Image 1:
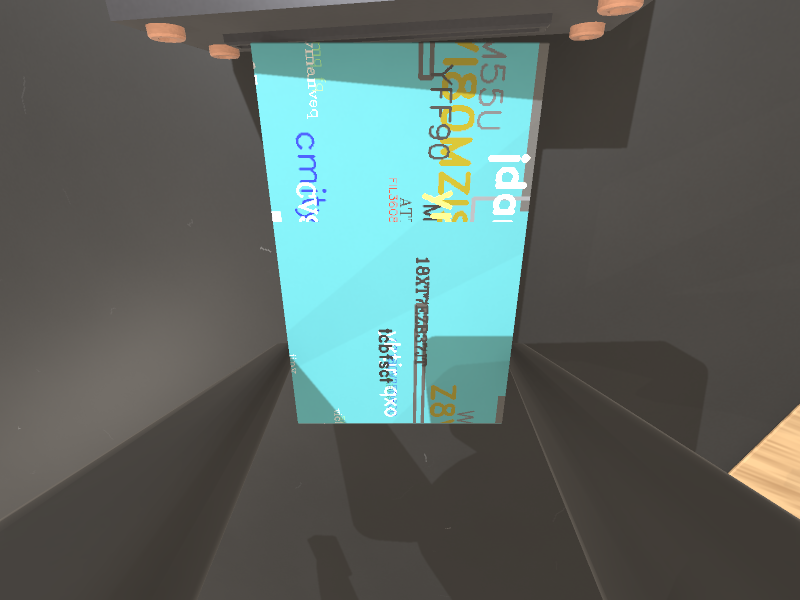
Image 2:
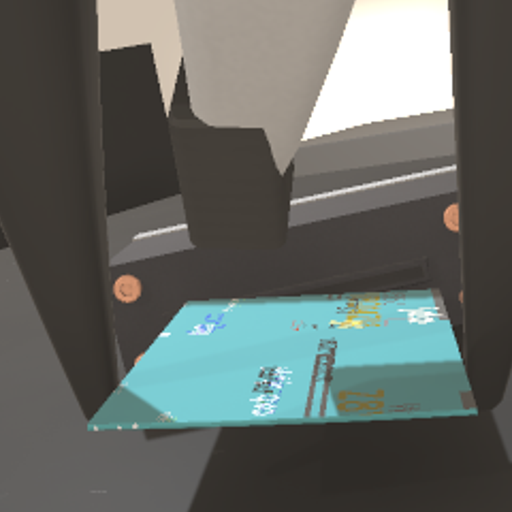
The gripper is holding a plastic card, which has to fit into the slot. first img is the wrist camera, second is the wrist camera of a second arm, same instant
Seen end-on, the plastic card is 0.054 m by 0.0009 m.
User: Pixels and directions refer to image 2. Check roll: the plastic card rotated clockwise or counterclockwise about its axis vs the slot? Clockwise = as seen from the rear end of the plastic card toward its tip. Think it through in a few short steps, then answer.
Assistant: Across its tip, its midline runs from (194, 302) to (432, 291)
Matched to the slot, that would run from (197, 321) to (430, 272)
So it's rolled about 9° clockwise
=> Clockwise
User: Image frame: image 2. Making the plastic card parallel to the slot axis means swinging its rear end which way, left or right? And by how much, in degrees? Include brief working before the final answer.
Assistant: Tip at (312, 297)
50 mm back along its center line: (296, 356)
If it were straight, that would be at (302, 358)
The difference has a component of 5.7 px left
At about 5.94 px/mm, that's 5.7 / 5.94 = 1.0 mm
Its rear end leans asin(1.0 / 50) = 1° that way, so its tip points right
=> Right, 1°
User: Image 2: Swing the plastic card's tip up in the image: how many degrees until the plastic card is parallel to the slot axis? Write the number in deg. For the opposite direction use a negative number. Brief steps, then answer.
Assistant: Tip at (312, 297)
50 mm back along its center line: (296, 356)
If it were straight, that would be at (302, 358)
The difference has a component of 1.9 px up in the image
At about 5.75 px/mm, that's 1.9 / 5.75 = 0.3 mm
Its rear end leans asin(0.3 / 50) = 0° that way
=> 0
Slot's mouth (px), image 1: (380, 39)
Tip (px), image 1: (400, 42)
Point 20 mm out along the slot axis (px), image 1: (384, 156)
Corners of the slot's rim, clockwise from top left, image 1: (234, 46), (541, 27), (539, 31), (242, 48)
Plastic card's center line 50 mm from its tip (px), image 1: (400, 297)
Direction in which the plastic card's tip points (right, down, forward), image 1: [0.00, -0.92, -0.39]
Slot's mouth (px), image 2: (296, 298)
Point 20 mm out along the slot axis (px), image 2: (291, 319)
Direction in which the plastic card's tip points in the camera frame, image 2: [-0.03, -0.14, 0.99]
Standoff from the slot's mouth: 0.7 mm
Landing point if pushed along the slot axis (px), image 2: (312, 296)
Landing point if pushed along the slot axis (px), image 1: (399, 38)
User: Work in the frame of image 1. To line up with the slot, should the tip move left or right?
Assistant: Left
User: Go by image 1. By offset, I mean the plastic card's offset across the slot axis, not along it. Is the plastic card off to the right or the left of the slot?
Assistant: It's off to the right.
